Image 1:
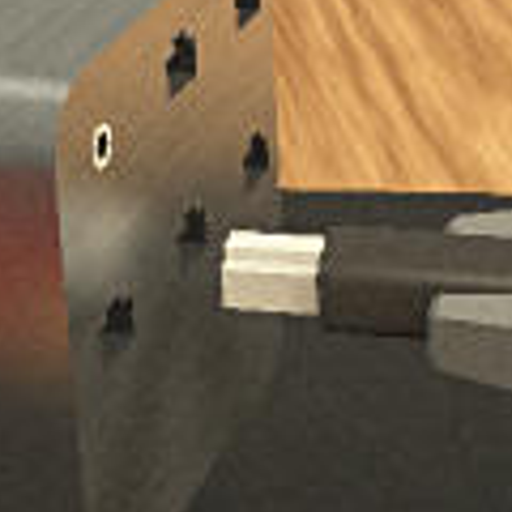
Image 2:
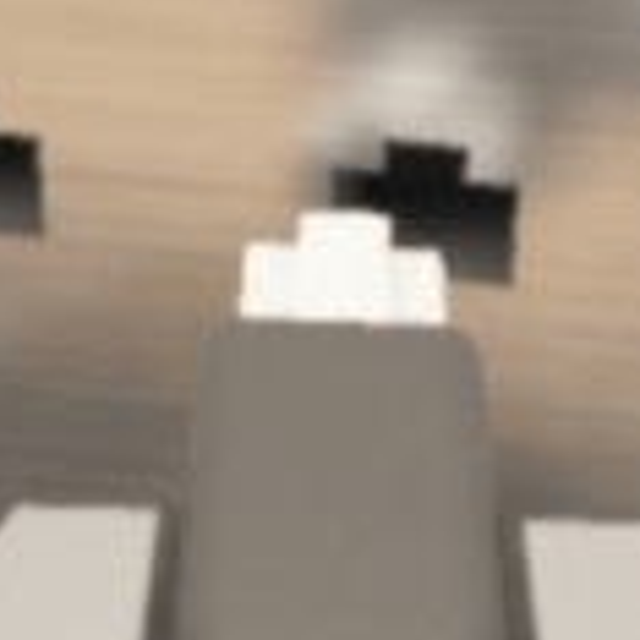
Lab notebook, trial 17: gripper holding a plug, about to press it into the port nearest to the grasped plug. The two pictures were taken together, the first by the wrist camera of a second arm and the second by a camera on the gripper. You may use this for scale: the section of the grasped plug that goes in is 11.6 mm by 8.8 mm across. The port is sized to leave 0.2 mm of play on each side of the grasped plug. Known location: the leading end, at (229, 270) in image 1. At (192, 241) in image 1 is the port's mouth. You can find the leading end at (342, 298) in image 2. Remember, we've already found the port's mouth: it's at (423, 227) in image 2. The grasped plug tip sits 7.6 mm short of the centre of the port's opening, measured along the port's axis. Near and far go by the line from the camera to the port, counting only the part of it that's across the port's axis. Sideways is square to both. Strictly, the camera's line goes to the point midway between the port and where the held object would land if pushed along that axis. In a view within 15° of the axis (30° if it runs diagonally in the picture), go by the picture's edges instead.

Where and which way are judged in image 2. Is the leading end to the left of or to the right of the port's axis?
Left
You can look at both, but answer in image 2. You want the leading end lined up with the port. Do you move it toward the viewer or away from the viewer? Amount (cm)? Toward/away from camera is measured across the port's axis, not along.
Toward, 0.29 cm
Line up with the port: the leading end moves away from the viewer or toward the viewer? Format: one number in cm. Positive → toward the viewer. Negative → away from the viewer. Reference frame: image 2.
0.29
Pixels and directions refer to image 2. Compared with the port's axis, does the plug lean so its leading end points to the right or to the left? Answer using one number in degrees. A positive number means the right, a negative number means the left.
-8
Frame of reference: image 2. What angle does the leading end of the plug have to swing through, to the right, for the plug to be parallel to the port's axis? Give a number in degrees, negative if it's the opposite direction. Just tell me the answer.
8
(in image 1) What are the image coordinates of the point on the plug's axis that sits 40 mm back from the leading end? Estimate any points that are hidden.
(492, 289)
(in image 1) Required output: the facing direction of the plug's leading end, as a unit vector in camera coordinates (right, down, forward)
[-0.94, -0.02, 0.33]
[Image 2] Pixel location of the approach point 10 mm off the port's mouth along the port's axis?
(403, 293)
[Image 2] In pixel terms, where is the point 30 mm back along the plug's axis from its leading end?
(341, 546)
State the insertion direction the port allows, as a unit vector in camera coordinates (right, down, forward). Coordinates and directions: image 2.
[0.07, -0.61, 0.79]
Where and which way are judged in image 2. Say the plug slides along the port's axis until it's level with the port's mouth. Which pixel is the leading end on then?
(360, 248)
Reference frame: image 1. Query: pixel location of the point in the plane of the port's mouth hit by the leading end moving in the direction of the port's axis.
(184, 263)
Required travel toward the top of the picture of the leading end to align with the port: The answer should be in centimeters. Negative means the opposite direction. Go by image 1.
0.36
